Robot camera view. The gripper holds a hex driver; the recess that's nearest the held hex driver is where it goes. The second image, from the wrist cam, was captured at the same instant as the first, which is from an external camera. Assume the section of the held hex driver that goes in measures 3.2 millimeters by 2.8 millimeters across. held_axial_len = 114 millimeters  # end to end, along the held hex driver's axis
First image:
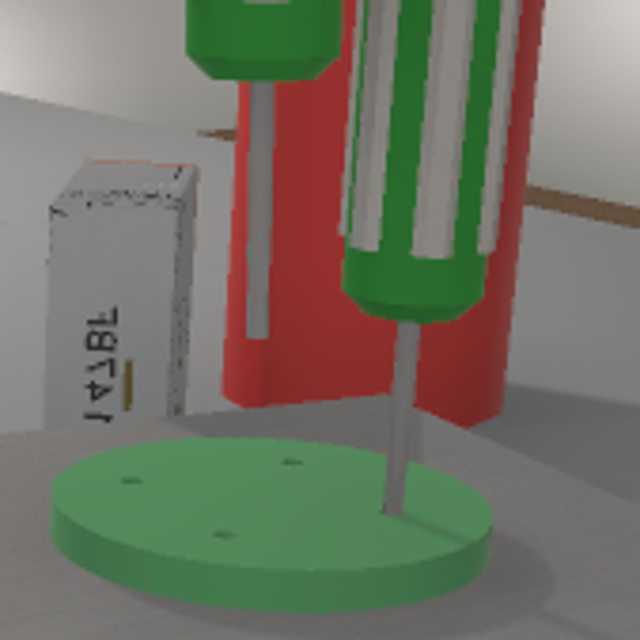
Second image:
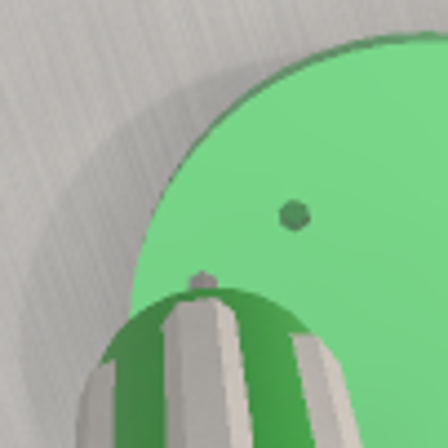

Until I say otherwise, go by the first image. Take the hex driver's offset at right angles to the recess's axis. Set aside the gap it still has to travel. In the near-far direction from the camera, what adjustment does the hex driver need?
Move it farther from the camera.

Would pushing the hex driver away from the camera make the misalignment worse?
No

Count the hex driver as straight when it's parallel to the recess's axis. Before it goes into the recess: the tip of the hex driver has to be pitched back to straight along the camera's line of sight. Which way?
Away from the lens

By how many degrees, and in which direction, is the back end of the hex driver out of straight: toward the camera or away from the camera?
4°, away from the camera

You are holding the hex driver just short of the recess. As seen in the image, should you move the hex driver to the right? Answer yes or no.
No

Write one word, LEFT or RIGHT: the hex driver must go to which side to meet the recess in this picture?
LEFT

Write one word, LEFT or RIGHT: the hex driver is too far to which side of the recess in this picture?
RIGHT

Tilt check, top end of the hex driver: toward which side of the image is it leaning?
Left

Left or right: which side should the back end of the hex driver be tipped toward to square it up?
Right
